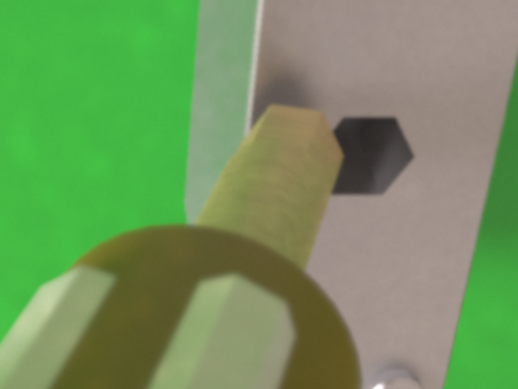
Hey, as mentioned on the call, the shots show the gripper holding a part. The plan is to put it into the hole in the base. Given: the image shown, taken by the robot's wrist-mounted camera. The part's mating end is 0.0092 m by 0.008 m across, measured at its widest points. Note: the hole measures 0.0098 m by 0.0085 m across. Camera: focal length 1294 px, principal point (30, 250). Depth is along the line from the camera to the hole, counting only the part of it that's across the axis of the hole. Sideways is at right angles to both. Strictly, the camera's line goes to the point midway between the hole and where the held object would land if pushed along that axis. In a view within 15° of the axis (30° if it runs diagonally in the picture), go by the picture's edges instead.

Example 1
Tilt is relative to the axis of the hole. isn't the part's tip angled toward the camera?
no
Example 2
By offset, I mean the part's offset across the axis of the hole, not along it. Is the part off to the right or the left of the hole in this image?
The left
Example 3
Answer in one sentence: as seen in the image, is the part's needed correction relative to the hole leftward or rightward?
Its needed correction is rightward.
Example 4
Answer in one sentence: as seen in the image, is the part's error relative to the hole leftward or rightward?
Its error is leftward.
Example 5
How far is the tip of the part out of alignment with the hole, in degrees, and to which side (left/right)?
15 degrees, right
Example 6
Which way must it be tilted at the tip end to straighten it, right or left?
left
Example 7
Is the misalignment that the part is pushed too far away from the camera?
No
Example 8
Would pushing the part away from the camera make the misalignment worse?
No
